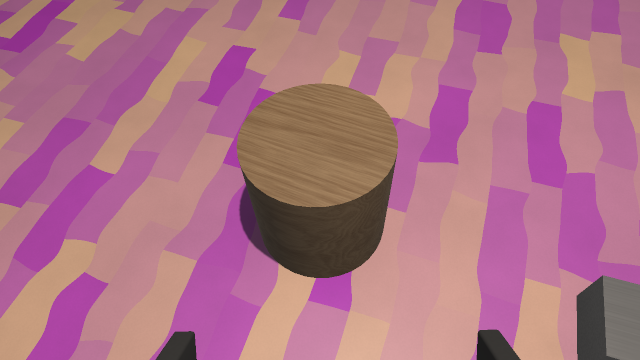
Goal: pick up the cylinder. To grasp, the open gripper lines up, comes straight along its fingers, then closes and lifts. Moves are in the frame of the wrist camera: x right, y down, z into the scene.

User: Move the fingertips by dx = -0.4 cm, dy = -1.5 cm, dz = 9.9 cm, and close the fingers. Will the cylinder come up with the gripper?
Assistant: No

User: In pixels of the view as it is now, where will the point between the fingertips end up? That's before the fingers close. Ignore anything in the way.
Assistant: (318, 237)
